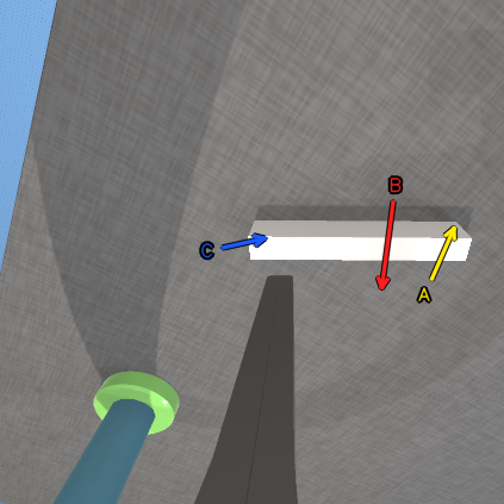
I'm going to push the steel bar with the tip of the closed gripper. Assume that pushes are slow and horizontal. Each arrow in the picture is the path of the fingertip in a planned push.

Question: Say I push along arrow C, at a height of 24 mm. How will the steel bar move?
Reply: It slides along with almost no turn.
